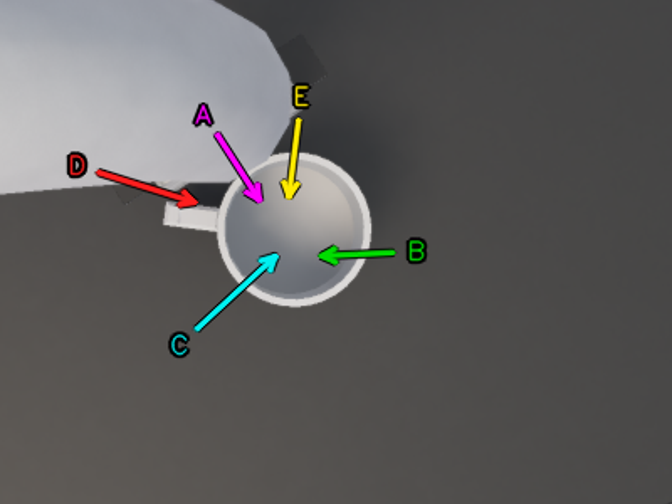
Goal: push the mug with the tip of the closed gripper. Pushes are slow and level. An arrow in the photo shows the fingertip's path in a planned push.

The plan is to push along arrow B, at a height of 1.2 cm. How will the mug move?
It slides, and turns clockwise by about 20° (seen from above).

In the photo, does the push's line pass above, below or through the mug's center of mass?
Below it

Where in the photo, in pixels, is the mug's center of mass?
(280, 228)
